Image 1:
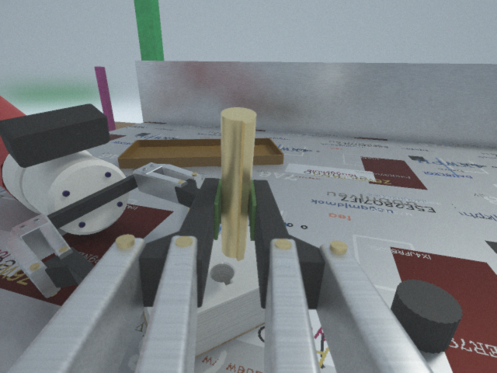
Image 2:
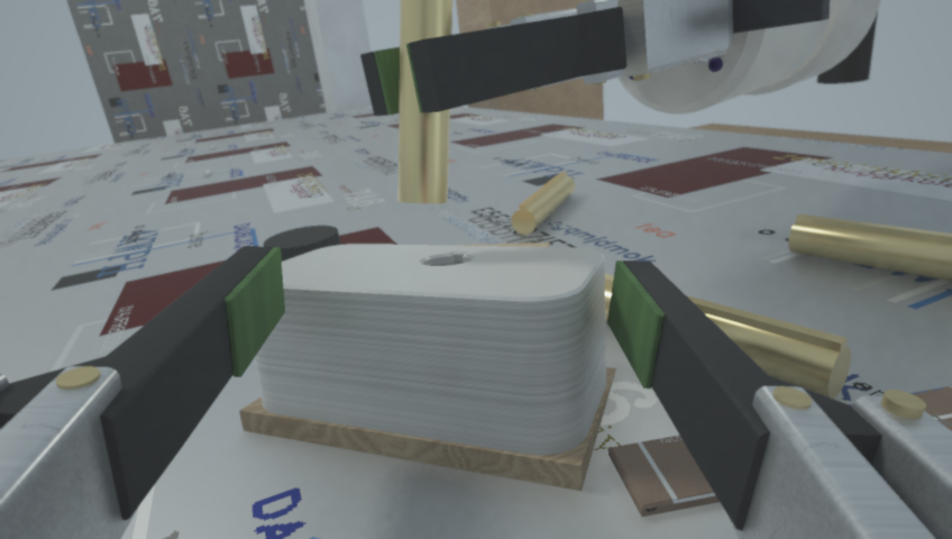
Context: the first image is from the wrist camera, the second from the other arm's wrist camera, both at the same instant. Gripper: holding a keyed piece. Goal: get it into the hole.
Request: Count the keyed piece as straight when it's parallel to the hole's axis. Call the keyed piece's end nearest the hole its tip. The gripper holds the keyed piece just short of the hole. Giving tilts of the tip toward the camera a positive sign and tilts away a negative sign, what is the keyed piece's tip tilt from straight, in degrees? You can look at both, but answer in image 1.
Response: -7°
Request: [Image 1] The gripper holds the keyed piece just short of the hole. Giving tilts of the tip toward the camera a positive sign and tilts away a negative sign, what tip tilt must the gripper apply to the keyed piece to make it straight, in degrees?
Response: +7°
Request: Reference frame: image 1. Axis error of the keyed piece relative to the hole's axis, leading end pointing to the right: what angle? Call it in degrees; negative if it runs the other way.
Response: 1
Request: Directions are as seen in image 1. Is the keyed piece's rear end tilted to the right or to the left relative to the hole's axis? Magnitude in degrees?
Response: left, 1°
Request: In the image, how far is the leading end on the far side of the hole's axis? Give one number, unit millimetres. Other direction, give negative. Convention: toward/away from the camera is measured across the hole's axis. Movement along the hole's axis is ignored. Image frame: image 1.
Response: 2.1
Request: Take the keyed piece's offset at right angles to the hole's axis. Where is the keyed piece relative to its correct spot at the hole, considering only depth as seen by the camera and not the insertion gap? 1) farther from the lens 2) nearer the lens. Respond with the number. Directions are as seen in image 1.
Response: 1
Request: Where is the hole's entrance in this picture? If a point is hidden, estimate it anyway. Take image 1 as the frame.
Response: (222, 271)
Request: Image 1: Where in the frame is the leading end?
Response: (233, 248)
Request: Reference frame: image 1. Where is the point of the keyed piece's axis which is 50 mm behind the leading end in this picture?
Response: (236, 168)
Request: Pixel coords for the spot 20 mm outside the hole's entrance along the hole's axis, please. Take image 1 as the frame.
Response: (223, 243)
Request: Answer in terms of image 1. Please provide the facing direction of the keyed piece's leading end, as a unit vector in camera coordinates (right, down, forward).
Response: [-0.06, 0.80, 0.59]
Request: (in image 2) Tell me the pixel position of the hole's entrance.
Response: (446, 259)
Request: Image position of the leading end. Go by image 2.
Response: (422, 201)
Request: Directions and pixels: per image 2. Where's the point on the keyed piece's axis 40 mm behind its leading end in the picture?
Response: (425, 42)
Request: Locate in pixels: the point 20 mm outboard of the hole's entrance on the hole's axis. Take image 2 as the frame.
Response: (440, 184)
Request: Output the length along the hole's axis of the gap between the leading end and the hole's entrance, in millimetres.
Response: 15.4 mm
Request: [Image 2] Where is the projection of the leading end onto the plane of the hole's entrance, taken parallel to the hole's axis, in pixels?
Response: (428, 258)
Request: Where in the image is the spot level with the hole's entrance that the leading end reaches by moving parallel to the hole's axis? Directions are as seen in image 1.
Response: (232, 269)
